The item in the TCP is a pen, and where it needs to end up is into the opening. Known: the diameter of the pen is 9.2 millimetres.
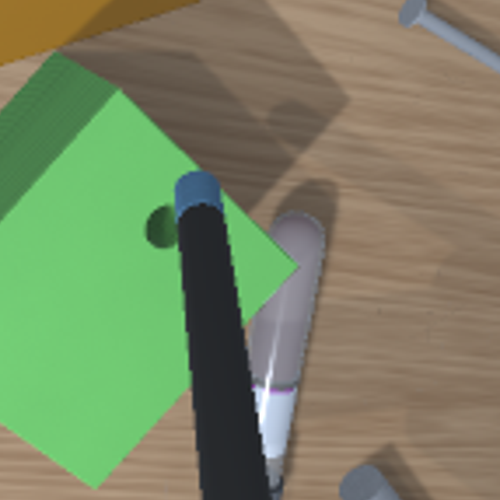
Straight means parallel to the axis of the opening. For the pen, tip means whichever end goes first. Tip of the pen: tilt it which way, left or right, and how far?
20° to the left

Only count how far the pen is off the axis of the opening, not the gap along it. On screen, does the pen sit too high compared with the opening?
Yes

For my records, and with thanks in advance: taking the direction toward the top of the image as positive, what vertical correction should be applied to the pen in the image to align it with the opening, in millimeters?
-15.0 mm

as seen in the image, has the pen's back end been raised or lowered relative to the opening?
it's been lowered.

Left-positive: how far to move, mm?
-2.2 mm

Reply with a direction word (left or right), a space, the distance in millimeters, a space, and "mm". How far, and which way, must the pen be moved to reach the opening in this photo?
right 2.2 mm

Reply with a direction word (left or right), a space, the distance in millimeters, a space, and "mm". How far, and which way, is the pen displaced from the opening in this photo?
left 2.2 mm
